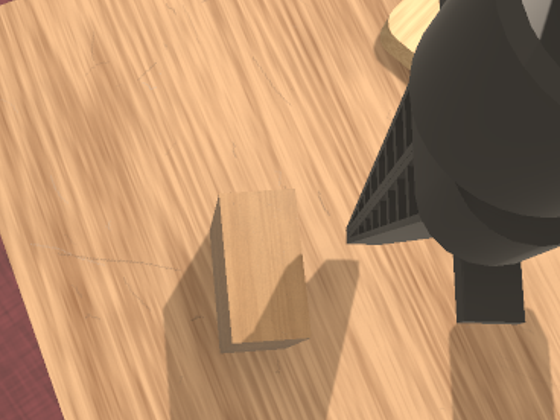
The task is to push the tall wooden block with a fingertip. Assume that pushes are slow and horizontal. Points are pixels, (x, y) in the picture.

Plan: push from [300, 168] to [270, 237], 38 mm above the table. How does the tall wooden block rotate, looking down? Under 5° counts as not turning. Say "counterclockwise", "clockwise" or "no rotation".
no rotation
